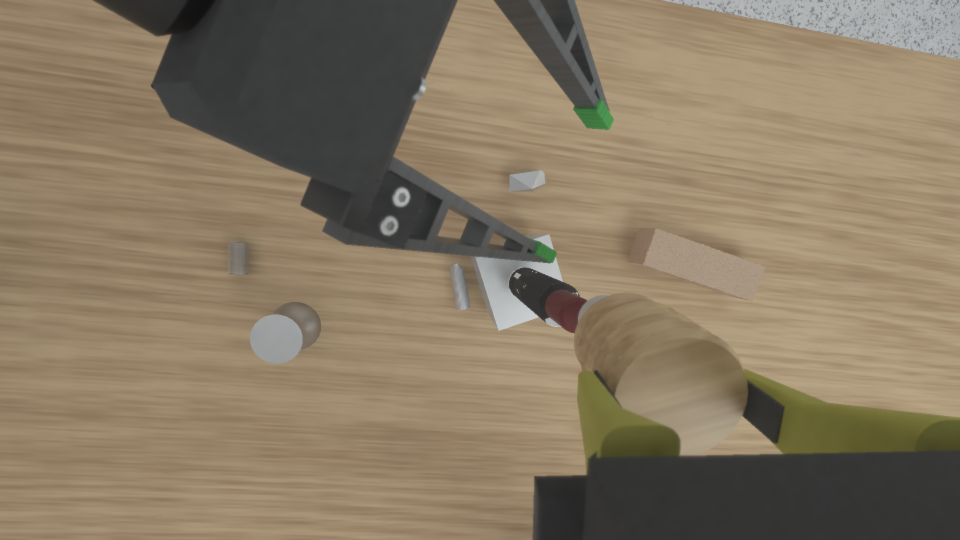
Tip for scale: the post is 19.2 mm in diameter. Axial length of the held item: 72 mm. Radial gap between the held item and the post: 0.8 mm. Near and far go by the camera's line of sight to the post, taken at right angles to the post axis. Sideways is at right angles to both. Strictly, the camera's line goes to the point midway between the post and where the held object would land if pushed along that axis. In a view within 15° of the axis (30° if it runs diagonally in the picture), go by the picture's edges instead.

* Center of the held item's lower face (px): (601, 318)
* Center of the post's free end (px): (577, 316)
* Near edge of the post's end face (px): (565, 309)
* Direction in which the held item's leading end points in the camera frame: [-0.02, -0.22, 0.98]
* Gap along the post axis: 13.2 mm
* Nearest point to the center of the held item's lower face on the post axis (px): (587, 322)
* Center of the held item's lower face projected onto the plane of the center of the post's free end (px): (591, 312)

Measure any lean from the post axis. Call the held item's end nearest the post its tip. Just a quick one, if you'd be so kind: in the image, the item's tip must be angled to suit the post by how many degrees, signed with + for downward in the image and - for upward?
+9°

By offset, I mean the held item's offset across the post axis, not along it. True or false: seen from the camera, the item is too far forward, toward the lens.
False

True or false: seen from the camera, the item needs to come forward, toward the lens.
True

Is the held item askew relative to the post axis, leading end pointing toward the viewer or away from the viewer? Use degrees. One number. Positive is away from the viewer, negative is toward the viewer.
1
